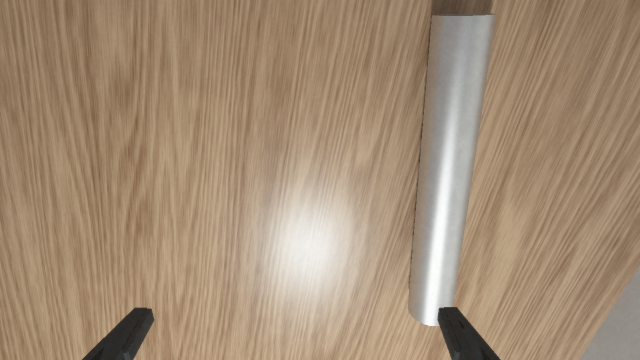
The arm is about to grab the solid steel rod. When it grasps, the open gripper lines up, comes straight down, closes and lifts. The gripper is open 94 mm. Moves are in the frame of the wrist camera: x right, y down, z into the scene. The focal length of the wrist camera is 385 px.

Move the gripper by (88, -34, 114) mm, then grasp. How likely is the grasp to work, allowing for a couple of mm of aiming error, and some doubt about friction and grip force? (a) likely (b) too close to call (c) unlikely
c

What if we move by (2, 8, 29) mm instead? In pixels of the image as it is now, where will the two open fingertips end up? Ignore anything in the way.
(189, 309) and (420, 308)

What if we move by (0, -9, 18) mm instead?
(174, 272) and (422, 271)

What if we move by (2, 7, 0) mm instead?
(160, 334) and (444, 333)

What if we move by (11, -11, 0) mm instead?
(187, 280) and (471, 279)

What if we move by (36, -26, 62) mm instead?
(281, 216) and (473, 215)

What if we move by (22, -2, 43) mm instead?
(244, 275) and (457, 274)
